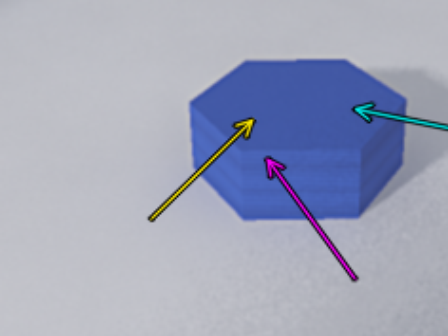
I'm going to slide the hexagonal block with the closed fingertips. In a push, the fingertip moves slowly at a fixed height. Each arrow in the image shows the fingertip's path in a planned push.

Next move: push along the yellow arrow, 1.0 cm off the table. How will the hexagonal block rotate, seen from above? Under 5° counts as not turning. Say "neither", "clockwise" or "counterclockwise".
clockwise
